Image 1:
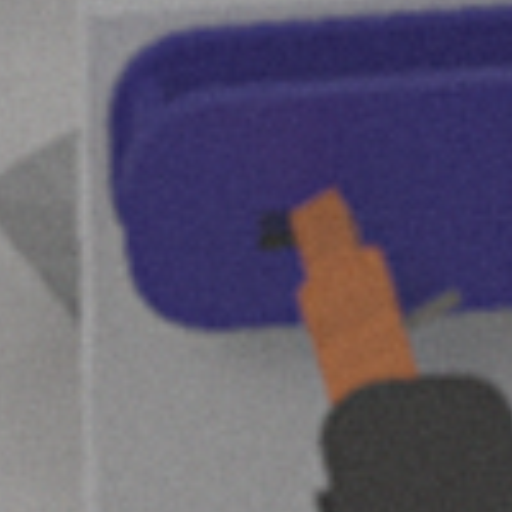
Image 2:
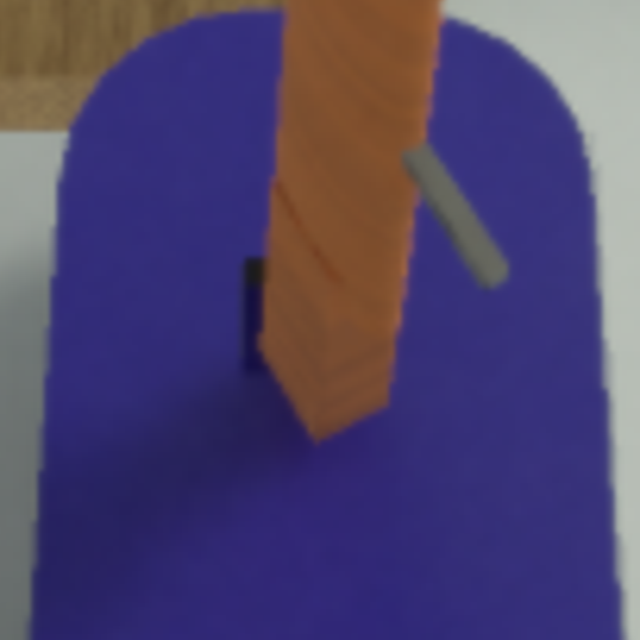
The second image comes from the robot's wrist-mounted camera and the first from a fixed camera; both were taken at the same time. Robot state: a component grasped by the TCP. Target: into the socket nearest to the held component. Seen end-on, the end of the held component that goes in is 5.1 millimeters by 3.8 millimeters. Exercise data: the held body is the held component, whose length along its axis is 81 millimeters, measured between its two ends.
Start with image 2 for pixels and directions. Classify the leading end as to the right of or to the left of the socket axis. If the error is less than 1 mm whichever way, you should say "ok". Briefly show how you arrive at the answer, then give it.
Leading end at x=323, y=379, socket at x=290, y=314
Gap along the axis ≈ 0.3 mm
Pushed straight in, it lands at x=323, y=382
Its miss has a component of 32.9 px right
Scale that way ≈ 21.58 px/mm
Offset = 32.9 / 21.58 = 1.5 mm
So: Right
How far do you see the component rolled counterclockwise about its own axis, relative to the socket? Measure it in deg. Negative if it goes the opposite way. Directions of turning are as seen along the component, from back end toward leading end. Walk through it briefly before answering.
Across its leading end, its midline runs from x=287, y=398 to x=359, y=360
Matched to the socket, that would run from x=282, y=378 to x=364, y=380
So it's rolled about 30° counterclockwise
So: +30
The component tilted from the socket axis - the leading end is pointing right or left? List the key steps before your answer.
Leading end at x=323, y=379
30 mm back along its center line: x=357, y=38
If it were straight, that would be at x=324, y=44
The difference has a component of 32.7 px right
At about 25.97 px/mm, that's 32.7 / 25.97 = 1.3 mm
Its back end leans asin(1.3 / 30) = 2° that way, so its leading end points left
So: Left
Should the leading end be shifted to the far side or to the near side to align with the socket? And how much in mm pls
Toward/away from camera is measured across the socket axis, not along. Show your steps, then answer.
Image 2: leading end at x=323, y=379, socket at x=290, y=314
Image 1: leading end at x=321, y=214, socket at x=287, y=229
Let g be the gap along the axis, d the offset away from image 2's camera, and s the offset to the right in image 2
s ≈ 1.5 mm
In image 2 it looks -2.9 mm out along the axis: 0.43 g + 0.9 d - 0.01 s = -2.9
In image 1 it looks -0.5 mm out along the axis: 0.51 g - 0.21 d - 0.83 s = -0.5
Solving: g = 0.1 mm, d = -3.3 mm
So: 3.3 mm to the far side
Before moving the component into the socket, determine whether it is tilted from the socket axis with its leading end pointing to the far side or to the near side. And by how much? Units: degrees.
1° to the near side
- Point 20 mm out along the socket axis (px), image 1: x=317, y=332
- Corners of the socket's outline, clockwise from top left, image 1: x=259, y=211, x=317, y=207, x=316, y=246, x=259, y=251
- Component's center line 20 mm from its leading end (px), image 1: x=350, y=309
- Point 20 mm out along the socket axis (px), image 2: x=286, y=100
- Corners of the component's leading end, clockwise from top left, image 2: x=260, y=352, x=331, y=315, x=387, y=407, x=315, y=445
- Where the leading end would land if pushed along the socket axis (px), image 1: x=320, y=212
